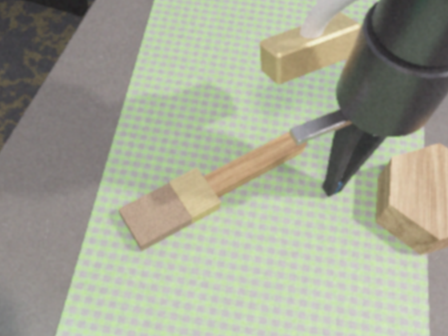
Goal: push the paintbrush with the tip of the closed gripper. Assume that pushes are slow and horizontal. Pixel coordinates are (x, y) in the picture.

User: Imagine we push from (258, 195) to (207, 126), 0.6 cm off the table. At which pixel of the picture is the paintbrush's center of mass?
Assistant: (208, 188)

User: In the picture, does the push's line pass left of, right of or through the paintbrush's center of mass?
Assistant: Right of it

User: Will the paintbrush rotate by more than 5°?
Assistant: Yes.
